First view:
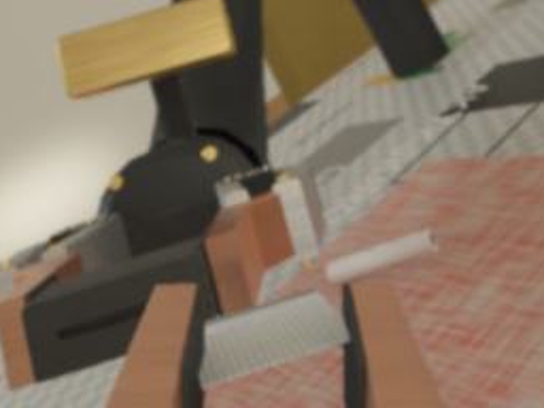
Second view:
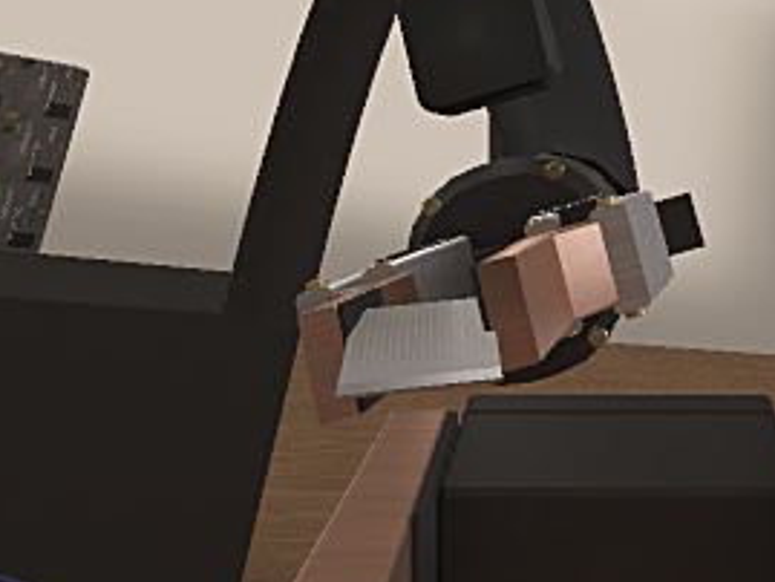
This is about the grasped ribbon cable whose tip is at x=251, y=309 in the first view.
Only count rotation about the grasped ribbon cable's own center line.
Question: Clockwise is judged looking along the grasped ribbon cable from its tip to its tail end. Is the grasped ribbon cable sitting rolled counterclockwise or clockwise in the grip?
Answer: clockwise

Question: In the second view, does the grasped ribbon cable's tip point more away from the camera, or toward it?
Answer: toward

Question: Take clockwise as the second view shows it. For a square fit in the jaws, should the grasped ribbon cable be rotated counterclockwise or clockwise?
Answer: counterclockwise
